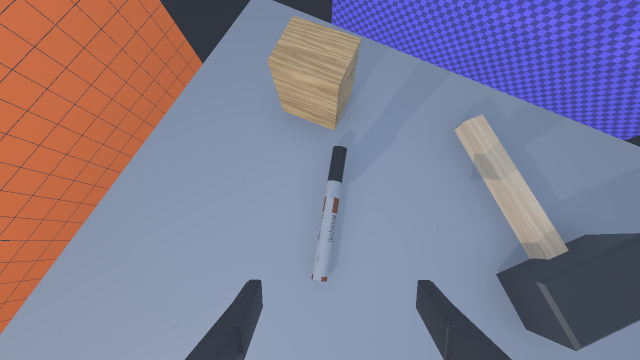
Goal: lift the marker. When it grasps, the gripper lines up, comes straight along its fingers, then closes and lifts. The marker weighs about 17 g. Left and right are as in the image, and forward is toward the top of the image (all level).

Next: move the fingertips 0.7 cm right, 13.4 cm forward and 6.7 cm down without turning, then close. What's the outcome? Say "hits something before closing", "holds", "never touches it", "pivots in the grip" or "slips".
holds

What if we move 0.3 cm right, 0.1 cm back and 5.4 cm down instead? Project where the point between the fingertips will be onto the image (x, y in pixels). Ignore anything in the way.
(338, 283)

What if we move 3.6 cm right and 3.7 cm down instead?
(379, 284)

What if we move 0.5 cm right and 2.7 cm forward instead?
(344, 252)

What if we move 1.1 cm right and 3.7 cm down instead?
(348, 284)

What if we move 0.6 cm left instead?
(331, 293)

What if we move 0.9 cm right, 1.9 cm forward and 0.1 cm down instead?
(351, 264)

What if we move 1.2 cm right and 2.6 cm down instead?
(352, 287)
